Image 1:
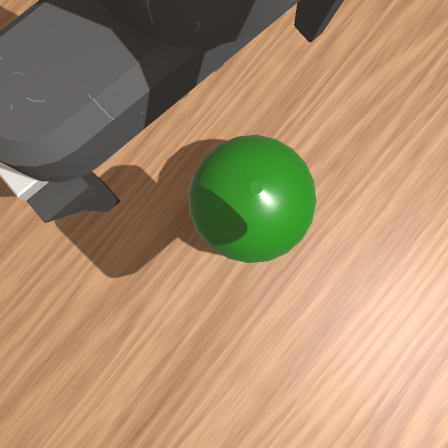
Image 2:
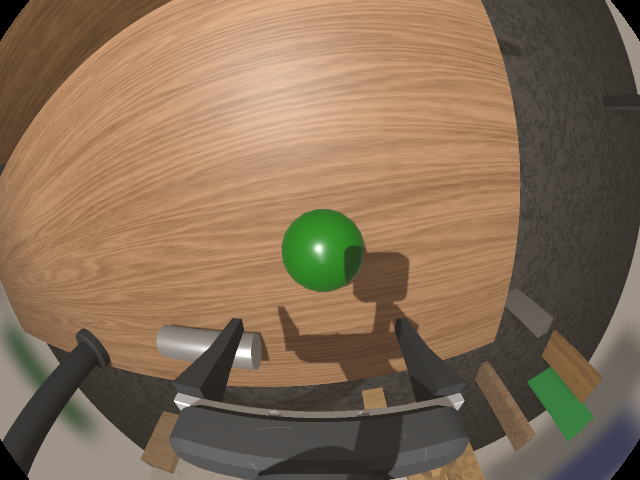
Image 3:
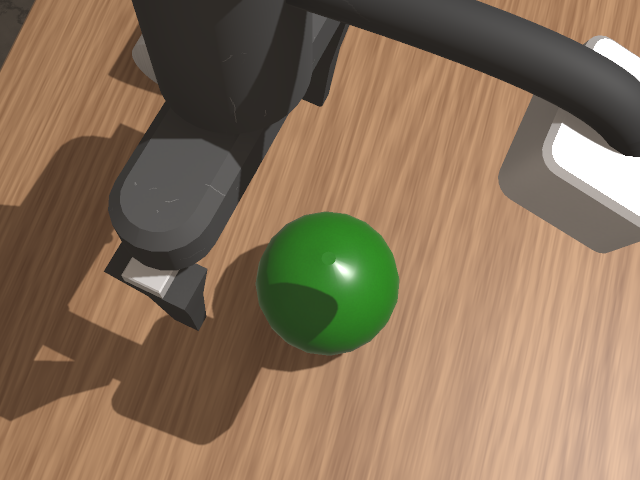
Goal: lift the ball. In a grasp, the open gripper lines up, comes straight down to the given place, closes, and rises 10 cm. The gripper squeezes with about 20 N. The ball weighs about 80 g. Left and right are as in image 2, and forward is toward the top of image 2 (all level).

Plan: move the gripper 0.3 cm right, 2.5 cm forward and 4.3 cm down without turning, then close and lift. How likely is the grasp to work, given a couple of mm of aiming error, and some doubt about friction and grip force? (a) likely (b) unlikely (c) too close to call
a

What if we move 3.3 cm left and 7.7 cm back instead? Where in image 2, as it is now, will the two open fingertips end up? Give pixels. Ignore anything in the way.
[224, 386] and [340, 393]

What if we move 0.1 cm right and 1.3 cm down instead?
[248, 312] and [391, 312]

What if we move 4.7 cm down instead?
[258, 289] and [379, 289]
